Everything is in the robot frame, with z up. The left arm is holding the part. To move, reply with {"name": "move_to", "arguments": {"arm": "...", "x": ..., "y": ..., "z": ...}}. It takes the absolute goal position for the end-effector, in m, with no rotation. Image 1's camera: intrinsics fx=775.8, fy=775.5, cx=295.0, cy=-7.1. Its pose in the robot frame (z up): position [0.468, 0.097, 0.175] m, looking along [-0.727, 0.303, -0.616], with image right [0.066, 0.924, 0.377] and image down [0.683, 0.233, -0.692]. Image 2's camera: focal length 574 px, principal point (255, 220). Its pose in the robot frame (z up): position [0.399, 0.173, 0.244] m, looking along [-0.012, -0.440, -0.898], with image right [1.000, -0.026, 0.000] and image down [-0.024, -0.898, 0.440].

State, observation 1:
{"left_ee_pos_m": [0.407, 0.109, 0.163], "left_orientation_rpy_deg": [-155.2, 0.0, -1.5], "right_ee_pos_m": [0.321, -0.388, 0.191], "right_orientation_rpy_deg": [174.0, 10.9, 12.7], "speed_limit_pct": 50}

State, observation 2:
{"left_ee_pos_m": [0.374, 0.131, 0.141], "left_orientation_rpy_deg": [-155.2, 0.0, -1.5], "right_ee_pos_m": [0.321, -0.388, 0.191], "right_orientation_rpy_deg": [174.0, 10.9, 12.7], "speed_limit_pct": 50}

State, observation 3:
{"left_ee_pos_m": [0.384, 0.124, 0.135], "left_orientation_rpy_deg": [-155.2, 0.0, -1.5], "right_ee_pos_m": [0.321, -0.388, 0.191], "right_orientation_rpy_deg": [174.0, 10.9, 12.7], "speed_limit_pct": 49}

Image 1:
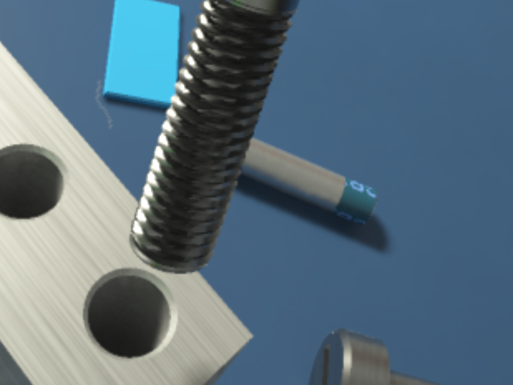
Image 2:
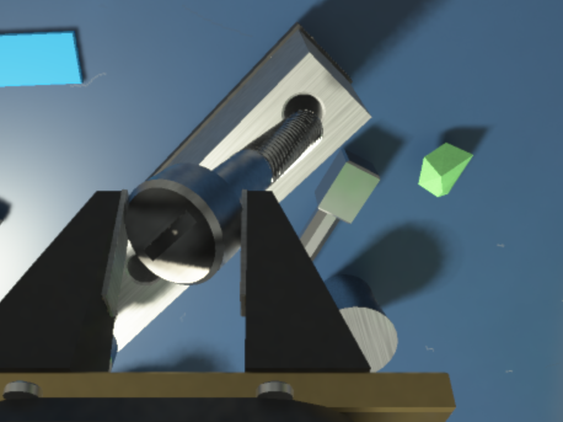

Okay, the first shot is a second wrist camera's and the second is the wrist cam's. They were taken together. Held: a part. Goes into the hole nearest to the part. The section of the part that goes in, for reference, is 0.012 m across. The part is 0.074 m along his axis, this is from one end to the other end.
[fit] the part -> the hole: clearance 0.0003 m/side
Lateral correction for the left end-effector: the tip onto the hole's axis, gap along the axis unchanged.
{"name": "move_to", "arguments": {"arm": "left", "x": 0.385, "y": 0.123, "z": 0.135}}

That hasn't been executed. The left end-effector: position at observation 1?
[0.407, 0.109, 0.163]

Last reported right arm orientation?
[174.0, 10.9, 12.7]

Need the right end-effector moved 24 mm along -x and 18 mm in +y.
{"name": "move_to", "arguments": {"arm": "right", "x": 0.297, "y": -0.370, "z": 0.191}}
